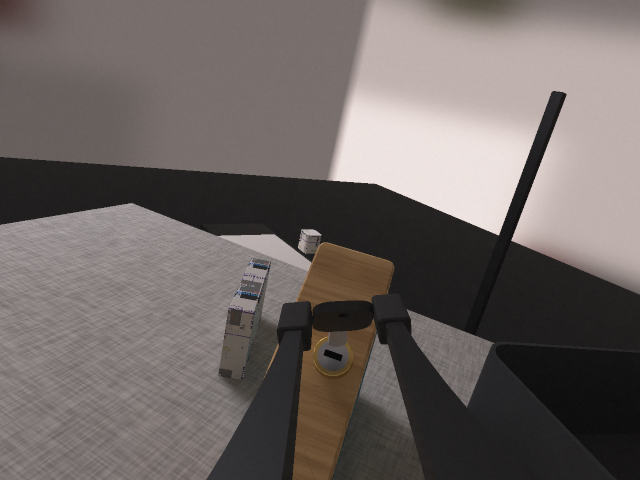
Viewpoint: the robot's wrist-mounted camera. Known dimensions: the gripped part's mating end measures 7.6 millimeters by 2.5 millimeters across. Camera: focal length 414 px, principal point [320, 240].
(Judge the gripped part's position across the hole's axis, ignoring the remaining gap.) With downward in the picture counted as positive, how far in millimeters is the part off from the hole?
-1.9 mm
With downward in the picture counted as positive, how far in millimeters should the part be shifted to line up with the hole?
+1.9 mm
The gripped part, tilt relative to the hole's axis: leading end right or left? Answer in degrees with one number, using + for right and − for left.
-4
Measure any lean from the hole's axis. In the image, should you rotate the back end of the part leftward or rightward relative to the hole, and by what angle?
Leftward, 4°
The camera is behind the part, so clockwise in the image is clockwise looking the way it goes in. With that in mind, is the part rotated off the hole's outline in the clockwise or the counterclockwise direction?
It's rotated off in the counterclockwise direction.
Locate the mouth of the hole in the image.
[333, 355]
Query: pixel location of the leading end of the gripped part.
[337, 343]
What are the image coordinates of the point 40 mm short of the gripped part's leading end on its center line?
[344, 308]
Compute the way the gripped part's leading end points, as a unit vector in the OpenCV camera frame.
[-0.02, 0.51, 0.86]
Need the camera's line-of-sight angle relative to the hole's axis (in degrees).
15°
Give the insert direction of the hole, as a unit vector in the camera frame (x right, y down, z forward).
[0.04, 0.50, 0.86]
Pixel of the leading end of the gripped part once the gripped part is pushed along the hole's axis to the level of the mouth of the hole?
[337, 350]
